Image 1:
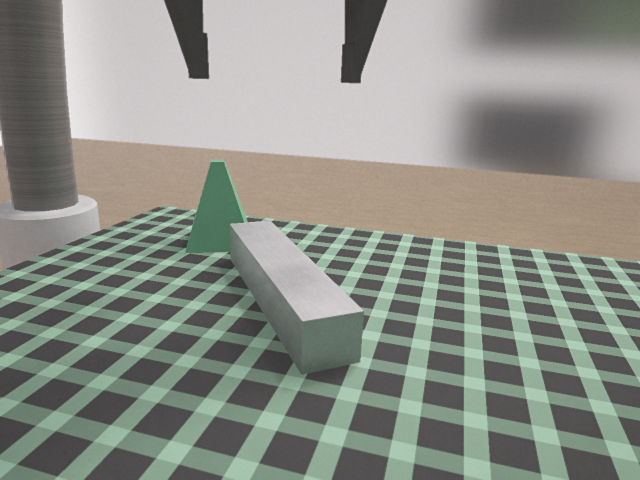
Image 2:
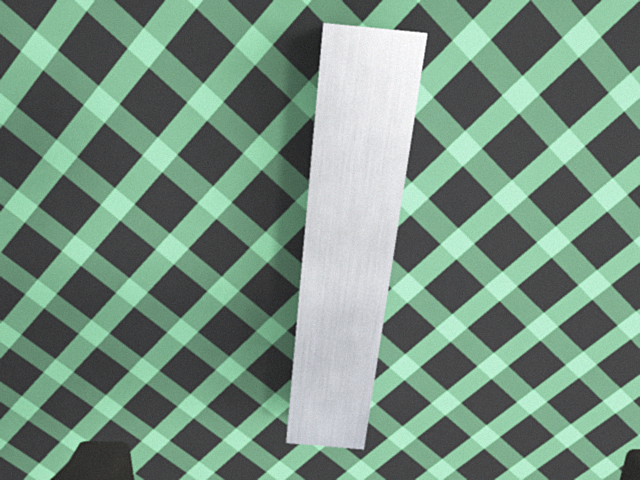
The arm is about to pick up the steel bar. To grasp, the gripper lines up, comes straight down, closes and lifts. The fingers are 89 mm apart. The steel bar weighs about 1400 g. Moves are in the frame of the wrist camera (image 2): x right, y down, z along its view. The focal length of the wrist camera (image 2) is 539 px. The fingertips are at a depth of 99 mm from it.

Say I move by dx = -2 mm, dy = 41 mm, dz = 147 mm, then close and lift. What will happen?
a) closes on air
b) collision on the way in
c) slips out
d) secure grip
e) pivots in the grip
e
